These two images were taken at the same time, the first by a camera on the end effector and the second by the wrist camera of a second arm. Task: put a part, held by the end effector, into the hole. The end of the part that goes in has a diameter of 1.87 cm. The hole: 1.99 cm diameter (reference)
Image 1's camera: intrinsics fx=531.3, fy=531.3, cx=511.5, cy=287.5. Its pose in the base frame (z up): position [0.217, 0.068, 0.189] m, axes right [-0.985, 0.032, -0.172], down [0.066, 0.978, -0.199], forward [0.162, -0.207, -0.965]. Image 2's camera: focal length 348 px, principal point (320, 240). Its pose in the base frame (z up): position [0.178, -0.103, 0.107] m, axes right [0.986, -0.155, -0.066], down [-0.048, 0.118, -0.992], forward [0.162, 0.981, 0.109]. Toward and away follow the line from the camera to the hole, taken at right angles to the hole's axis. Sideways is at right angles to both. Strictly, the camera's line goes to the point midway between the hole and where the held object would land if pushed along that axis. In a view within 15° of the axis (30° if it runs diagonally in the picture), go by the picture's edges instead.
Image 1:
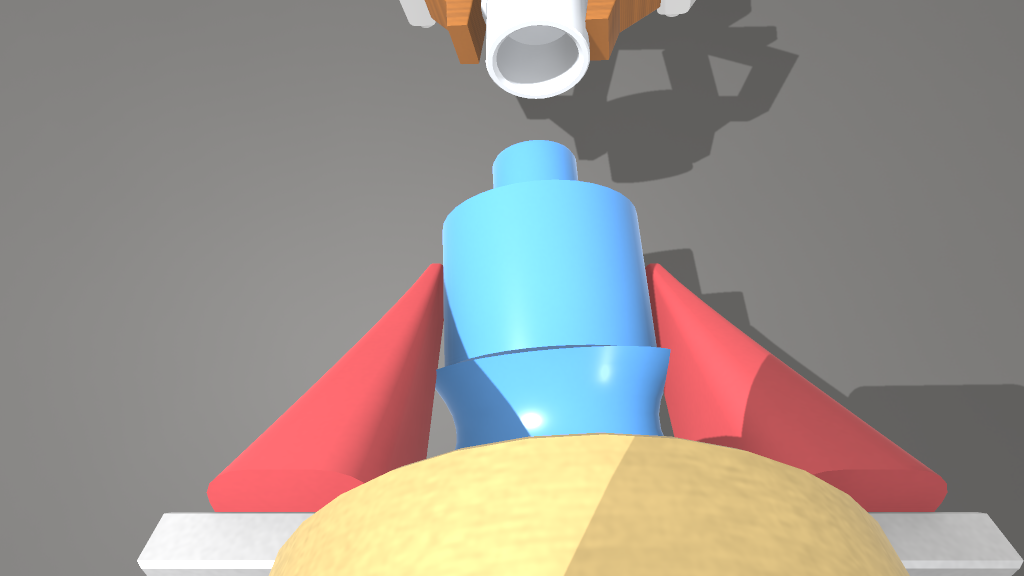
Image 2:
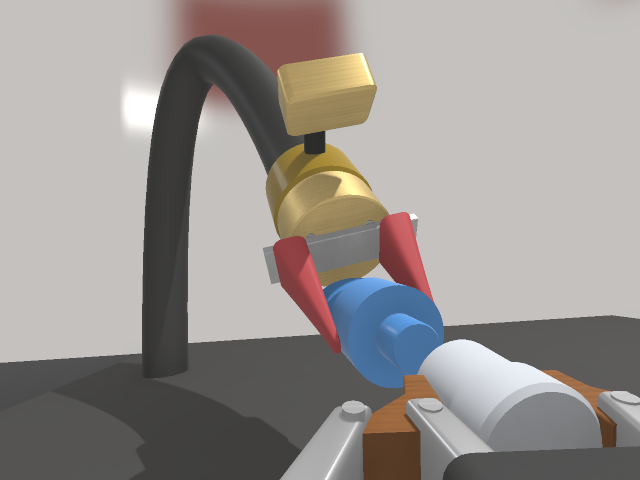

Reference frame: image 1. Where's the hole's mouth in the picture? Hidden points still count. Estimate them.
(537, 63)
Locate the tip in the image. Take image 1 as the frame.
(534, 163)
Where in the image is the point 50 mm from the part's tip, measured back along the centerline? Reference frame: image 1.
(551, 388)
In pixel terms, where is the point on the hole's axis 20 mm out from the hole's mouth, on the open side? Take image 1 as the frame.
(539, 130)
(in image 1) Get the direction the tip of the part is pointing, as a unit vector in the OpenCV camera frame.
[-0.06, -0.94, 0.33]
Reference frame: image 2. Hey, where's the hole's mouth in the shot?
(457, 384)
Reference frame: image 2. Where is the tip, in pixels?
(417, 349)
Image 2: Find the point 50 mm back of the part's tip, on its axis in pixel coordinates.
(368, 318)
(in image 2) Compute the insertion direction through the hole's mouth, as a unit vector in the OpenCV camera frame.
[0.16, 0.06, -0.98]
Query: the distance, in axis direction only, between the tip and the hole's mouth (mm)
28.0 mm
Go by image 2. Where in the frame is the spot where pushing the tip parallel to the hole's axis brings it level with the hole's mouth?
(462, 387)
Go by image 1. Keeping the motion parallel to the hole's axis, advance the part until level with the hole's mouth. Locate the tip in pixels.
(532, 67)
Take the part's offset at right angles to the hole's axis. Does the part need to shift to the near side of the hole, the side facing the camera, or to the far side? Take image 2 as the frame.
near
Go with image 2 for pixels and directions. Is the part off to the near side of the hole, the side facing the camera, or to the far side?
far
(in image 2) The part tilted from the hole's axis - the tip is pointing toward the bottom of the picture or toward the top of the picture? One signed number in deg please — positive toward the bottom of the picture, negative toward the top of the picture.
-4.3
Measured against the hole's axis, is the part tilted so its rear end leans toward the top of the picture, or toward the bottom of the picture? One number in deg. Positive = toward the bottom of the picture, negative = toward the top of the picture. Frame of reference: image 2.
4.3
